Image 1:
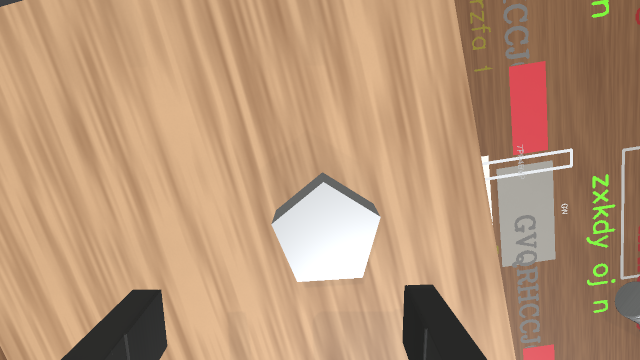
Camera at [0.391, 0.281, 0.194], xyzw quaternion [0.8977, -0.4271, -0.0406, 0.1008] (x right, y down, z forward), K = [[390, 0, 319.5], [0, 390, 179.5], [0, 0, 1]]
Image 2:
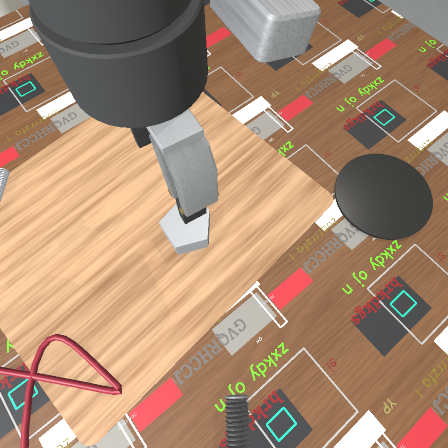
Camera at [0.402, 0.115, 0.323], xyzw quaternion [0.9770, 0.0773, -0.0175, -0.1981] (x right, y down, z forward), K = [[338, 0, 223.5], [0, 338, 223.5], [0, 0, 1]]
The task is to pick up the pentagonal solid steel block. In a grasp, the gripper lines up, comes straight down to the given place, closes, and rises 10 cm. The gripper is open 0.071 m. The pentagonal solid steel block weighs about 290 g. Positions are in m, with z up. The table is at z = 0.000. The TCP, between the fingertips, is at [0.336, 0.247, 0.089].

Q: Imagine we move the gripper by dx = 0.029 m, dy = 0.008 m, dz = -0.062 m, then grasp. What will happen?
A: The fingers miss it, and close on air.
